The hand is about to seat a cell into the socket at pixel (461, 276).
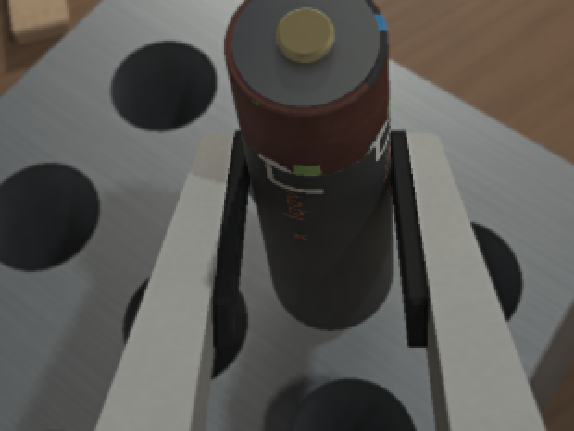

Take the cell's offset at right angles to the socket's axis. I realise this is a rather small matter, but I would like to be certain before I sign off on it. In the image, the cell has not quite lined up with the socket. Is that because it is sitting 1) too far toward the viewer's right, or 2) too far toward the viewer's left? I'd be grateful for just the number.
2

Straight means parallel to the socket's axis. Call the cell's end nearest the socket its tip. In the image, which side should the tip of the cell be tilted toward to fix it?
Left

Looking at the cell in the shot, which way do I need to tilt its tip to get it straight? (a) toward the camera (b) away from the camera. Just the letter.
a

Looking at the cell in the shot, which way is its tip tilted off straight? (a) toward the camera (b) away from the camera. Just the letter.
b

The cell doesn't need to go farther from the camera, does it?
Yes, it does.

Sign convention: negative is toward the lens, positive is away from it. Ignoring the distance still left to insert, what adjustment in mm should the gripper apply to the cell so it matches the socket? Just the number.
5.2
